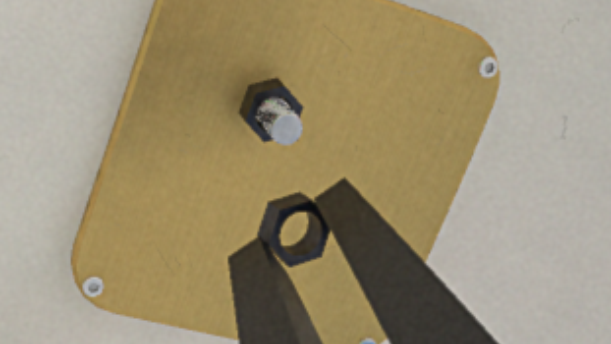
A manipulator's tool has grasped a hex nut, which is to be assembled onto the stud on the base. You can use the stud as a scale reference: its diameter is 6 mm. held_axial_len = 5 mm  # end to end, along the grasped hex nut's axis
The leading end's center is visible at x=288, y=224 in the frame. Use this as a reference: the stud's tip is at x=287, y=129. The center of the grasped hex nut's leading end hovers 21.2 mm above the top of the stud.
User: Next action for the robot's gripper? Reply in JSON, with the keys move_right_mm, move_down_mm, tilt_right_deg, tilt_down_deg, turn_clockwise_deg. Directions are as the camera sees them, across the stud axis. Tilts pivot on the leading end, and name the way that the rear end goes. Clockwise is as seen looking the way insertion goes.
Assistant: {"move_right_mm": 5.4, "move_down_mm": -7.9, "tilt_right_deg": -6, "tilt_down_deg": 9, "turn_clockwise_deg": 0}
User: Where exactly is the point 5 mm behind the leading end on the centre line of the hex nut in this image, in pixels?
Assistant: x=300, y=233
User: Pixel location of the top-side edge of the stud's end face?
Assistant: x=289, y=113
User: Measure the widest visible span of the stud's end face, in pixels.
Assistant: 33 px
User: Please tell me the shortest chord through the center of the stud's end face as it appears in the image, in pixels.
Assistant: 30 px
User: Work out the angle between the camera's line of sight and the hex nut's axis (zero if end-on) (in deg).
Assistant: 28.9 deg
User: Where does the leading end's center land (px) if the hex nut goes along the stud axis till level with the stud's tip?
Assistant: x=253, y=172
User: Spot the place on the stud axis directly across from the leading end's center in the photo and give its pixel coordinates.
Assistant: x=326, y=177
